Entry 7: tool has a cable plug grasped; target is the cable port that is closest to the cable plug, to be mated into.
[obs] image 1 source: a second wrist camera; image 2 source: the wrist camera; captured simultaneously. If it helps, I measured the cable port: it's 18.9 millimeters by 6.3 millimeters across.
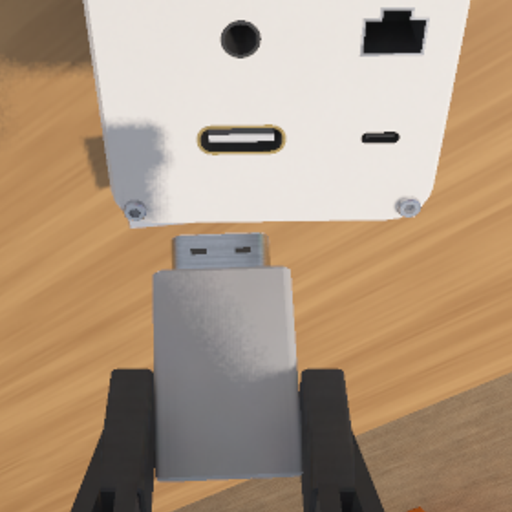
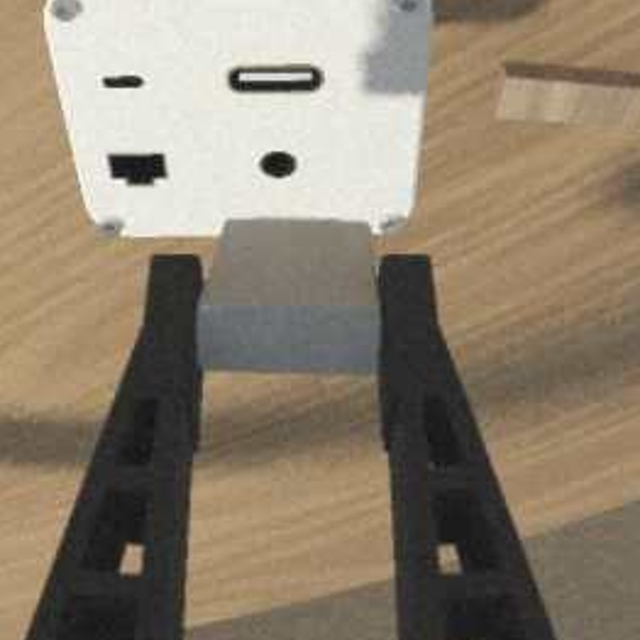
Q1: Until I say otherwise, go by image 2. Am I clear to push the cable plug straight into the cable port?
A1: Not yet. Swing the cable plug's back end 3 degrees right and 29 degrees to the far side, pivoting on its leading end. Move the cable plug 4.6 mm left and 3.4 mm to the near side. Then slide it straight in.
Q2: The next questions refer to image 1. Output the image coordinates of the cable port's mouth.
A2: (241, 140)
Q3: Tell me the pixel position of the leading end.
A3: (220, 239)
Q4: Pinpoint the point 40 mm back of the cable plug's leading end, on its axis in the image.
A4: (228, 452)
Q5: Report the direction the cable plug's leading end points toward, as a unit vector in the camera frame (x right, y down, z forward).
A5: [-0.04, -0.95, 0.31]
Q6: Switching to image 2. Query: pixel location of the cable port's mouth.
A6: (275, 79)
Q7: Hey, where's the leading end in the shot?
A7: (298, 232)
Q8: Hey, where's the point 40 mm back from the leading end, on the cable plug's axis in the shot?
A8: (289, 328)
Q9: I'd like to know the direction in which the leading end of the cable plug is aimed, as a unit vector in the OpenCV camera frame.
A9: [0.04, -0.26, 0.97]
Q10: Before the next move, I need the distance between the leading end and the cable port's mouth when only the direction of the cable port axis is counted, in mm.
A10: 38.8 mm
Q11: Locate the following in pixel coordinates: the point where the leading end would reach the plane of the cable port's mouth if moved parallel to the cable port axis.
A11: (297, 91)
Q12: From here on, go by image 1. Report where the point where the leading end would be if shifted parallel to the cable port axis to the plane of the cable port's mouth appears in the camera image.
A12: (221, 127)
